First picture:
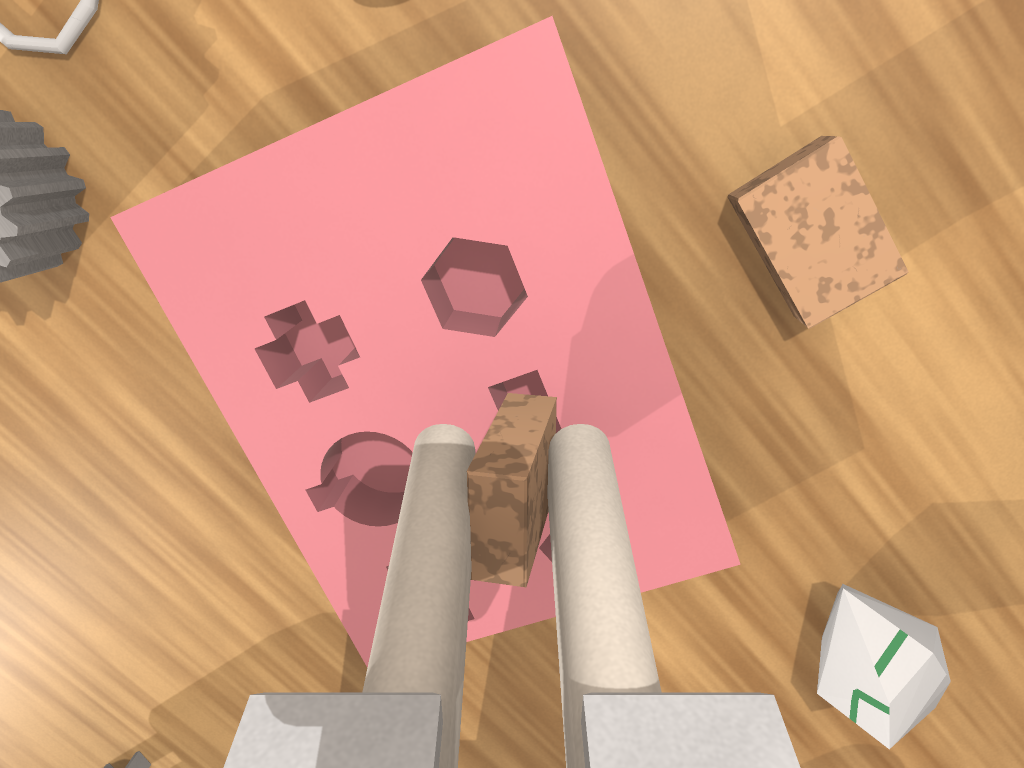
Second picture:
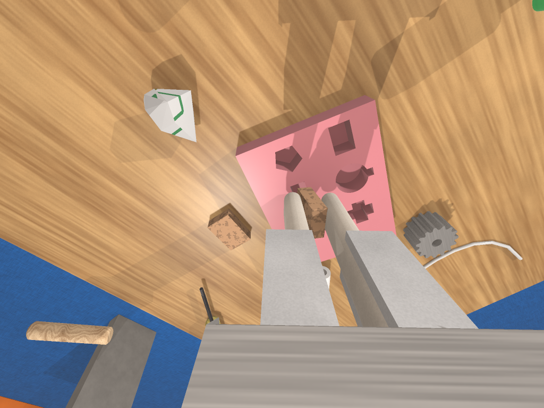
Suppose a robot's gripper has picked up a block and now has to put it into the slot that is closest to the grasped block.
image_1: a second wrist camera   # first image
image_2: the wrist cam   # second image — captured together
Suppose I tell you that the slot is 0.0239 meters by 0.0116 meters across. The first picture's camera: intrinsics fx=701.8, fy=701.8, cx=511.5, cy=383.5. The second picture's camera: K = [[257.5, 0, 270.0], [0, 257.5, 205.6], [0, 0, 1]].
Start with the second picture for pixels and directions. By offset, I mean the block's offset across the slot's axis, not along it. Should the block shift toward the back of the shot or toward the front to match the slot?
Toward the back
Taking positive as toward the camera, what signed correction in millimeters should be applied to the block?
-0.6 mm
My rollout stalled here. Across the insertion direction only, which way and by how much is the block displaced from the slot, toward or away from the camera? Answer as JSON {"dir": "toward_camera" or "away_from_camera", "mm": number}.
{"dir": "toward_camera", "mm": 0.6}
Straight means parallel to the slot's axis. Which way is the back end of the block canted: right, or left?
It's canted right.
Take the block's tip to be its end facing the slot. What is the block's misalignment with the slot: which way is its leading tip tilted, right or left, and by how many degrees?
Left, 9 degrees
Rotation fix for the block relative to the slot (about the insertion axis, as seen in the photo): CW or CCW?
CCW
